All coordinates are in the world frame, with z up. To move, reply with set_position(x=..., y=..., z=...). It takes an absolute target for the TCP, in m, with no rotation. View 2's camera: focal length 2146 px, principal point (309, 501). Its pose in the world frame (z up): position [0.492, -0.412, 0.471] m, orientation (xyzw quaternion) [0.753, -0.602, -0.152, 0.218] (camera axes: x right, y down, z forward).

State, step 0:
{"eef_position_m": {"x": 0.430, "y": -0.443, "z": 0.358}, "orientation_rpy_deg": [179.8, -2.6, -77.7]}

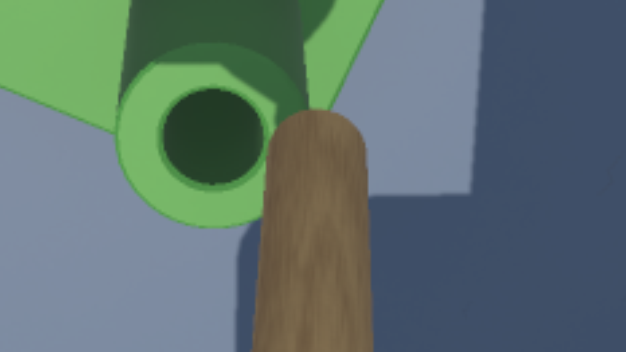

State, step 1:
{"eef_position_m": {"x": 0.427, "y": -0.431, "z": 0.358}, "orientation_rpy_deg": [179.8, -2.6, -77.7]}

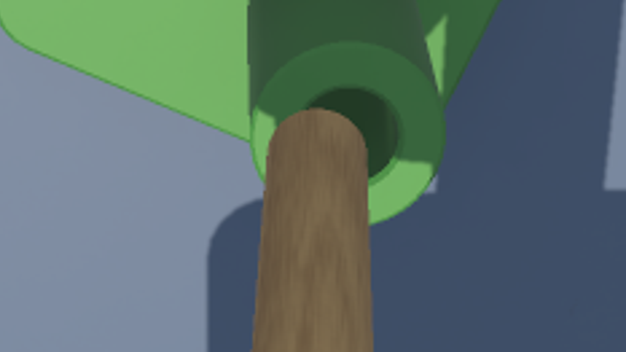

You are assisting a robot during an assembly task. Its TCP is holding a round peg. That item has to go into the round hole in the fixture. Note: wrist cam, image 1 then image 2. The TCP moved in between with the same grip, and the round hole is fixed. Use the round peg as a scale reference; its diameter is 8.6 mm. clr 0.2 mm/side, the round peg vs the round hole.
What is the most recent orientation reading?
[179.8, -2.6, -77.7]

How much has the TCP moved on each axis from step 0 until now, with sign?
{"x": -0.003, "y": 0.012, "z": 0.000}

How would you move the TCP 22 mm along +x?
set_position(x=0.449, y=-0.431, z=0.358)
